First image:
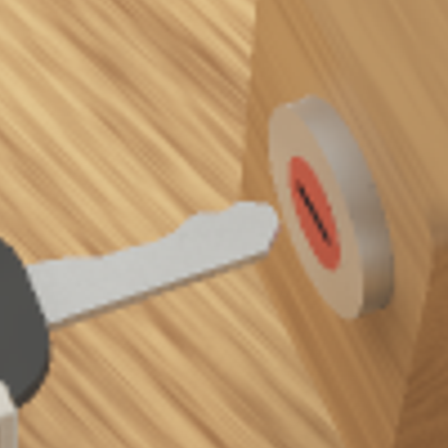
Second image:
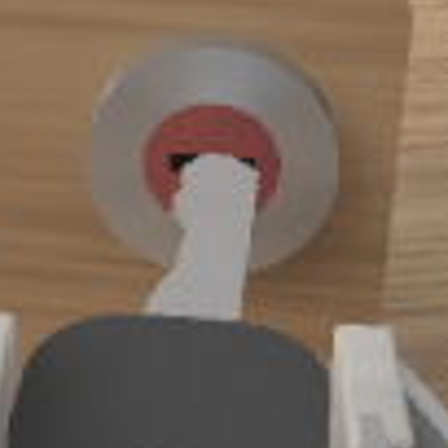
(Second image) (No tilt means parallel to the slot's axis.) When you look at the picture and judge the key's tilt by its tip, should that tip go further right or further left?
The tip should go further left.
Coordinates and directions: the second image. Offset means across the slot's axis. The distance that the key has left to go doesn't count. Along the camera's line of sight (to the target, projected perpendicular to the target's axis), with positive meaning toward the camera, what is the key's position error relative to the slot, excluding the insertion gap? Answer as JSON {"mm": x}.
{"mm": 3.1}
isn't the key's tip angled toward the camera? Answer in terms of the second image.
yes
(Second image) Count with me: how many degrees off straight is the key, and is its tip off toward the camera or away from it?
3 degrees, toward the camera.
